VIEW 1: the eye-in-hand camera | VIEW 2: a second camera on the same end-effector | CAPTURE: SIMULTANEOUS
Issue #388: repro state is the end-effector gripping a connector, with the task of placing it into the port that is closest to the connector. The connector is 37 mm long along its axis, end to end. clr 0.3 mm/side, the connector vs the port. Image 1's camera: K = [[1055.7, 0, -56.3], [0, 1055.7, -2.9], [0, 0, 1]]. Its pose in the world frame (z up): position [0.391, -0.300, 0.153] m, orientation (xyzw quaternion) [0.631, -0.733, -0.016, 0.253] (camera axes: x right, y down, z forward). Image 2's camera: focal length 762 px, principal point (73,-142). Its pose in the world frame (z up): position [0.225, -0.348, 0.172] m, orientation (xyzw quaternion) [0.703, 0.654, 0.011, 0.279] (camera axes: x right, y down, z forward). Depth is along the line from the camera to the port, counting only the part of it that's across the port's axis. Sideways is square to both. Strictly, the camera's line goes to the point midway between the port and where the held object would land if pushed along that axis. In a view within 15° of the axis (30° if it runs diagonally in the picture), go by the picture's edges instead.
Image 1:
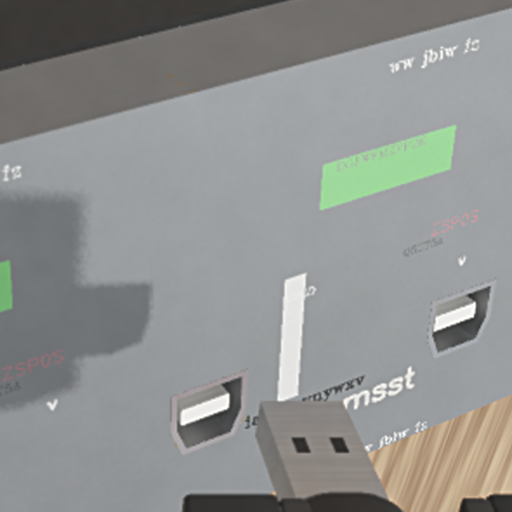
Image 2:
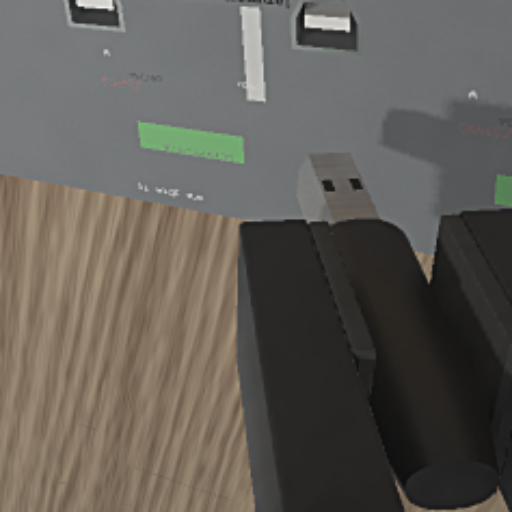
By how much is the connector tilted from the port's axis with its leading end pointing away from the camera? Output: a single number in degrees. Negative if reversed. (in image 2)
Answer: 2
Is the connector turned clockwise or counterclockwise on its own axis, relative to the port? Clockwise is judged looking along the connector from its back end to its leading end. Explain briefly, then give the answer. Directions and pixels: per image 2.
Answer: Across its leading end, its midline runs from (297,173) to (356,170)
Matched to the port, that would run from (297,175) to (356,169)
So it's rolled about 4° clockwise
=> Clockwise
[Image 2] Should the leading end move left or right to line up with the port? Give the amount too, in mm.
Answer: Left, 2.0 mm
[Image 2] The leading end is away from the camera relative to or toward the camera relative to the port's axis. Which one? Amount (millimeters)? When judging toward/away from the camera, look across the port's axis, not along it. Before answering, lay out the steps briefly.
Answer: Image 2: leading end at (326,172), port at (326,26)
Image 1: leading end at (295,428), port at (209,414)
Let g be the gap along the axis, d the offset away from image 2's camera, and s the offset to the right in image 2
s ≈ 2.0 mm
In image 2 it looks 19.5 mm out along the axis: 0.59 g + 0.81 d - 0.01 s = 19.5
In image 1 it looks 6.0 mm out along the axis: 0.81 g - 0.48 d - 0.34 s = 6.0
Solving: g = 15.7 mm, d = 12.6 mm
=> Away, 12.6 mm
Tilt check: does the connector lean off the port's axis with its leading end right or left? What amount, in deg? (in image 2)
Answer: Left, 21 degrees
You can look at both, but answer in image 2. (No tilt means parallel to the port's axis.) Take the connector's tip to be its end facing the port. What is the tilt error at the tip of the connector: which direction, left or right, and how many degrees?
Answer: Left, 21°
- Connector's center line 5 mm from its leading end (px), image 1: (312,468)
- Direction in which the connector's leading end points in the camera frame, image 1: [0.00, -0.39, 0.92]
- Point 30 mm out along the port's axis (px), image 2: (308,180)
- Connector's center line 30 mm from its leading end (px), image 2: (418,401)
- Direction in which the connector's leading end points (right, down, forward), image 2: [0.00, -0.39, 0.92]
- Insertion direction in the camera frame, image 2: [0.35, -0.41, 0.84]
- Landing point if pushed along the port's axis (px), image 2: (333,95)
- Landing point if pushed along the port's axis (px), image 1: (205,329)
